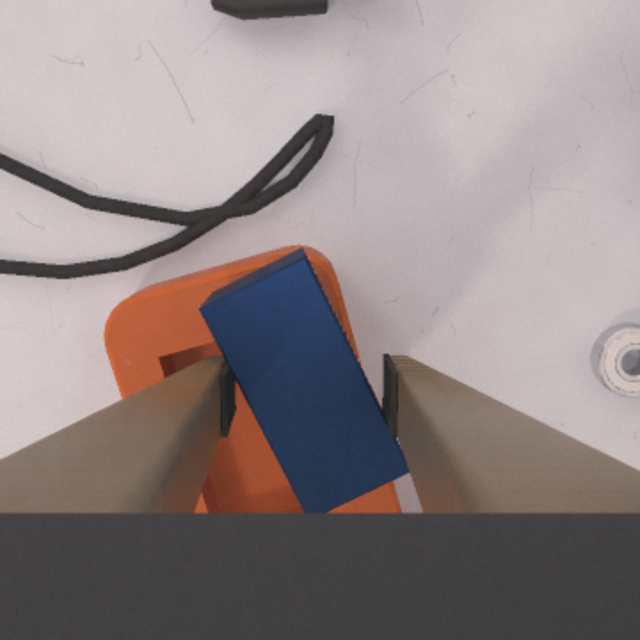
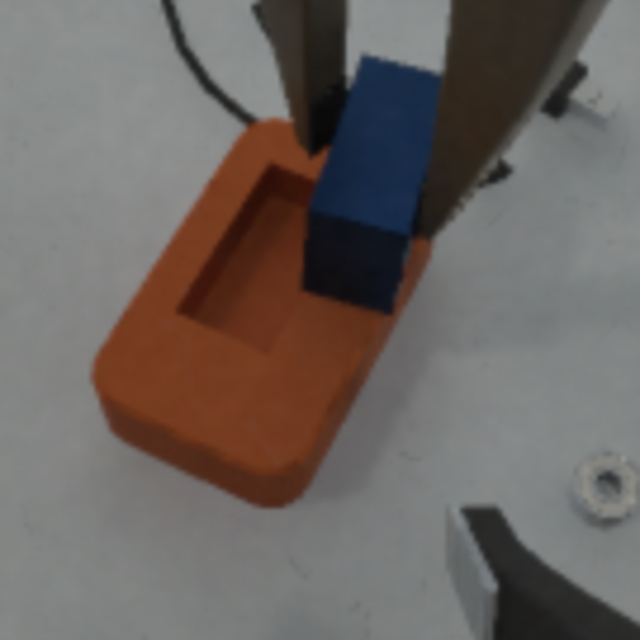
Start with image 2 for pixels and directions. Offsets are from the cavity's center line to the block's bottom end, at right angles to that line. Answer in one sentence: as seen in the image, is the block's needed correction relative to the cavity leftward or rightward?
Its needed correction is leftward.
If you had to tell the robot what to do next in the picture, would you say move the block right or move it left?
I'd say move it left.
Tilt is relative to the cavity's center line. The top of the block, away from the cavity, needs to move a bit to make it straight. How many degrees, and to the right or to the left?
2° to the left
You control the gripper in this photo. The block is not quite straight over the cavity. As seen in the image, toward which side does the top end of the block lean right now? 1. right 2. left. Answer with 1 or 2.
1
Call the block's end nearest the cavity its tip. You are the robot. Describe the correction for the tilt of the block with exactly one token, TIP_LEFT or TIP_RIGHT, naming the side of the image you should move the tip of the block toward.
TIP_RIGHT
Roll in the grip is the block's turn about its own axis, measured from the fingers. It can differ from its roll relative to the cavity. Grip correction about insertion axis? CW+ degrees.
+26°
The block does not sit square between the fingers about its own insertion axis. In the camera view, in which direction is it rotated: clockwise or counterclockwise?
Counterclockwise
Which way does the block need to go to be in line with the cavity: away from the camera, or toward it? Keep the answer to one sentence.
It needs to go toward the camera.
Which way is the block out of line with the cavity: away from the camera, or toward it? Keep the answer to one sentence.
It is out of line away from the camera.
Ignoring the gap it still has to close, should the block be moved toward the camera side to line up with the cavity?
Yes
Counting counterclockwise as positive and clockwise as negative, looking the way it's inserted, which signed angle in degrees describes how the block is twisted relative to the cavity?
11°
